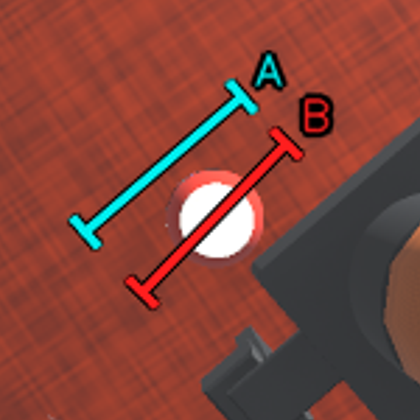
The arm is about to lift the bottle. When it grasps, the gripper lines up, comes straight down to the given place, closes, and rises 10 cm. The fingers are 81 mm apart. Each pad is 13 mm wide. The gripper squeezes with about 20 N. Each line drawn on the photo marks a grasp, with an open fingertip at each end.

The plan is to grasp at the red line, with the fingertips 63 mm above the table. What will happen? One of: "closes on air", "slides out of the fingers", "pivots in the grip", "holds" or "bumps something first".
holds
